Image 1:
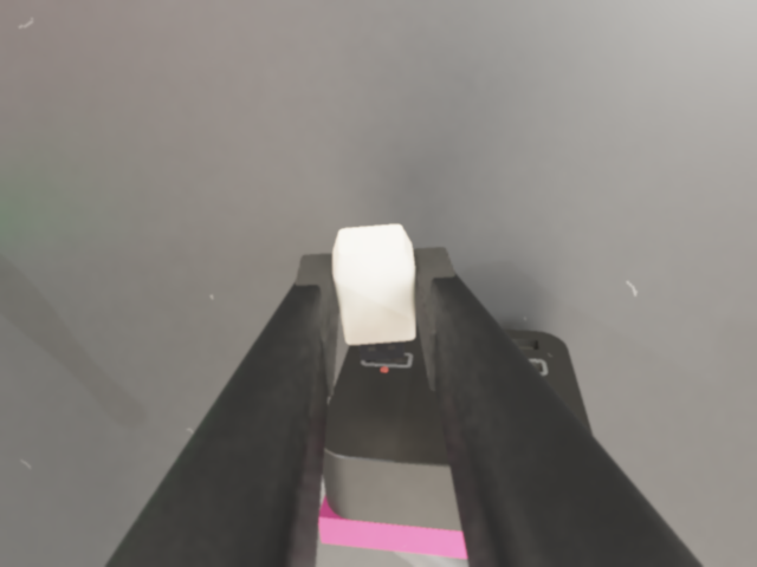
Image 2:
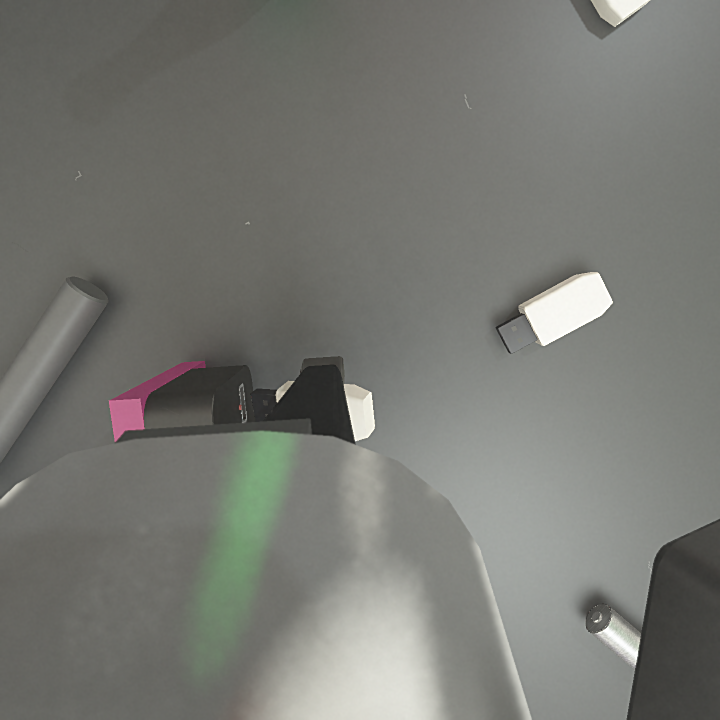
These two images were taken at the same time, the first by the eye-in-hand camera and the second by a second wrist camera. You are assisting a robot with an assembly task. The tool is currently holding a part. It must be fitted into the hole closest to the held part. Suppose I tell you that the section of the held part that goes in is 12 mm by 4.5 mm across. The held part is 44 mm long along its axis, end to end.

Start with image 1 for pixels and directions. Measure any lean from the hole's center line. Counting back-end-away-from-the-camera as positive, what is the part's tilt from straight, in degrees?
-21 degrees

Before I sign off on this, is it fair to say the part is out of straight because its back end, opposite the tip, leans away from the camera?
No

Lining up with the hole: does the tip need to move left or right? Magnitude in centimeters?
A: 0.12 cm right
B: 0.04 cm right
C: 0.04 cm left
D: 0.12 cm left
A

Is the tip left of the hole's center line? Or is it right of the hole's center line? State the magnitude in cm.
left, 0.12 cm

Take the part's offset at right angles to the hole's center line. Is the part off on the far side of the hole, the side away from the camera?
No

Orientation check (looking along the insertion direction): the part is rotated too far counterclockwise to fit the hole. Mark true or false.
True

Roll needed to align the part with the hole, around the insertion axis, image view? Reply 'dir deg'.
cw 11
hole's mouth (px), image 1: [387, 359]
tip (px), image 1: [382, 353]
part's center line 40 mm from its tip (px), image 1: [372, 251]
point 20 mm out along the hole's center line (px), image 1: [384, 299]
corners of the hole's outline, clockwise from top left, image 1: [367, 353], [409, 355], [407, 365], [364, 363]
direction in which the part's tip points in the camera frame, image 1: [0.06, 0.66, 0.75]
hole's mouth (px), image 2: [243, 403]
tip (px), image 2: [256, 405]
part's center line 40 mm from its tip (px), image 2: [359, 414]
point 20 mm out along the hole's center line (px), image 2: [296, 400]
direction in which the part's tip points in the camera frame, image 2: [-0.93, -0.04, 0.38]
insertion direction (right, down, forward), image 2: [-1.00, 0.07, 0.02]
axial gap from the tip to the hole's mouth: 0.60 cm
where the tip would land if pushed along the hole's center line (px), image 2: [239, 406]
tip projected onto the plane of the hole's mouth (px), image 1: [383, 370]

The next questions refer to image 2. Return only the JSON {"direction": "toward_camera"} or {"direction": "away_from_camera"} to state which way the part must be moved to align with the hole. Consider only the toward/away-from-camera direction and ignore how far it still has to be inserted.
{"direction": "away_from_camera"}

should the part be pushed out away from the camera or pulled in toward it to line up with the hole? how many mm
pushed out away from the camera, 5.5 mm

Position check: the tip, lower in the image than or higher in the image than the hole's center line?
lower

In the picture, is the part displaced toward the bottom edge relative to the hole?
Yes

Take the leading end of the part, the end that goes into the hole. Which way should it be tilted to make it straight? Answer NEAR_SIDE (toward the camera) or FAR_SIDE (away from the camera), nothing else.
NEAR_SIDE

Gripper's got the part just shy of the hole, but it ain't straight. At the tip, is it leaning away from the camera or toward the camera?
Away
